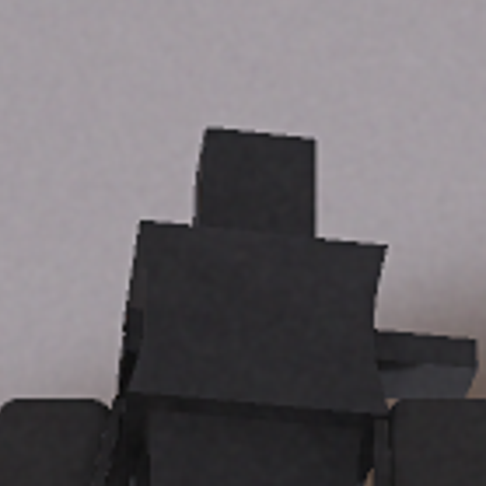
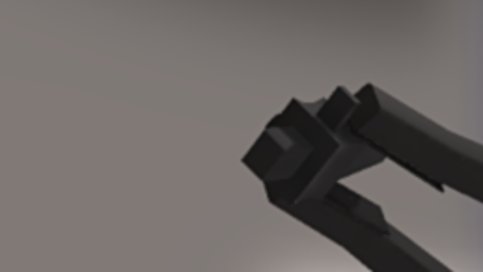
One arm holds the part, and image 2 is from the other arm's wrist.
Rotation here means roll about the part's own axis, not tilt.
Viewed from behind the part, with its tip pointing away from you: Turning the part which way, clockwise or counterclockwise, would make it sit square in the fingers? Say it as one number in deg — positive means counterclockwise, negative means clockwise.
10
